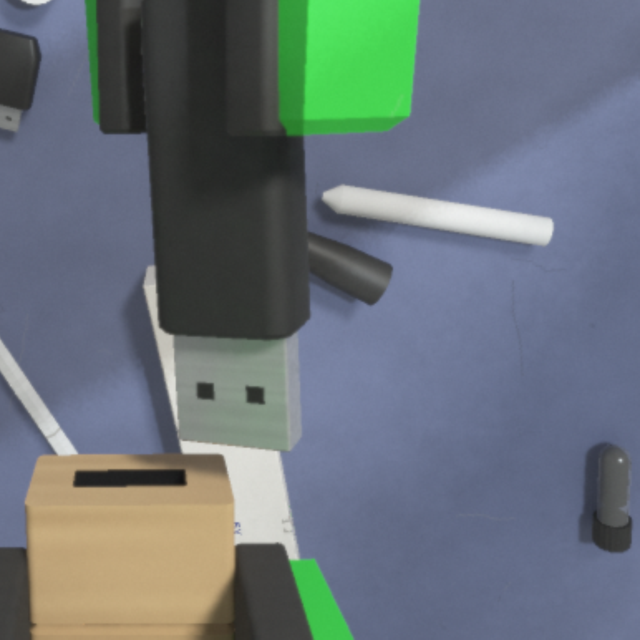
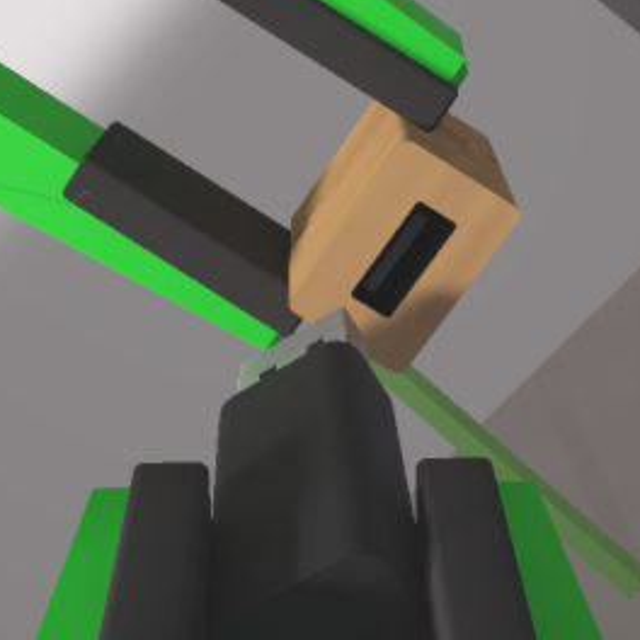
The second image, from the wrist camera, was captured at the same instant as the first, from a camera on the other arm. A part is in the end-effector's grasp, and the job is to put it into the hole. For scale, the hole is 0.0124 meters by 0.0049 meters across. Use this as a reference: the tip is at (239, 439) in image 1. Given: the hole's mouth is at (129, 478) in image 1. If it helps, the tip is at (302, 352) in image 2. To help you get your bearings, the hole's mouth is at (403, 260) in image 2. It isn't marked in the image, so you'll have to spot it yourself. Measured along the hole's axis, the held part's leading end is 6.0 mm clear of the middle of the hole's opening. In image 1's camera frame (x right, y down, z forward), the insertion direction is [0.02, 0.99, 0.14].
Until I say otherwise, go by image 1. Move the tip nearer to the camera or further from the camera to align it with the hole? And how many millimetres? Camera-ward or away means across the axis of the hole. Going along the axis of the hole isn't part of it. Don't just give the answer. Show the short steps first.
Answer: Image 1: tip at (239, 439), hole at (129, 478)
Image 2: tip at (302, 352), hole at (403, 260)
Let g be the gap along the axis, d the offset away from image 1's camera, and s the offset to the right in image 1
s ≈ 11.7 mm
In image 1 it looks 3.7 mm out along the axis: 0.92 g + 0.38 d - 0.02 s = 3.7
In image 2 it looks -11.3 mm across the axis (right is positive): 0.69 d - 0.72 s = -11.3
Solving: g = 6.0 mm, d = -4.2 mm
Answer: 4.2 mm further
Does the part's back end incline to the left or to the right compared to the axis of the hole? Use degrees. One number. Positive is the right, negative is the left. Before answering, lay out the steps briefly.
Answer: Tip at (239, 439)
30 mm back along its center line: (225, 149)
If it were straight, that would be at (238, 149)
The difference has a component of 13.0 px to the left
At about 10.16 px/mm, that's 13.0 / 10.16 = 1.3 mm
Its back end leans asin(1.3 / 30) = 2° that way, so its tip points to the right
Answer: -2
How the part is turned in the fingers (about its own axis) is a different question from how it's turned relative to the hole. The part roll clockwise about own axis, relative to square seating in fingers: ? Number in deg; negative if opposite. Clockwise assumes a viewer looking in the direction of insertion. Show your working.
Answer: Across its tip, its midline runs from (186, 433) to (296, 445)
Square in the fingers, that would run from (203, 425) to (280, 455)
So it's rolled about 31° anticlockwise
Answer: -31
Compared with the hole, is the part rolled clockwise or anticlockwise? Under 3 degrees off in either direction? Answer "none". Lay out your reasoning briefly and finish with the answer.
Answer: Across its tip, its midline runs from (186, 433) to (296, 445)
Matched to the hole, that would run from (181, 442) to (298, 436)
So it's rolled about 25° clockwise
Answer: clockwise
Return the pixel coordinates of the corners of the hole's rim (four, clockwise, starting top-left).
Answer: (75, 469), (185, 468), (187, 486), (72, 487)
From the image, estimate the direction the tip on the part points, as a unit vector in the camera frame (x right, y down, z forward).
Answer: [0.07, 0.99, 0.14]
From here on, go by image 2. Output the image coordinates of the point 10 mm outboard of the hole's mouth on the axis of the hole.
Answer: (411, 303)
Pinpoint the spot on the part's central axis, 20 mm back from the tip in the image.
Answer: (308, 456)
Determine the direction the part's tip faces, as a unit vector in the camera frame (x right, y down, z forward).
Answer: [0.01, -0.22, 0.98]
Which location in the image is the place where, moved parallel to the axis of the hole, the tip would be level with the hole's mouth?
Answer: (302, 325)
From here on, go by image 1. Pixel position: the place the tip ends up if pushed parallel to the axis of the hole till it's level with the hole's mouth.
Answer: (240, 494)
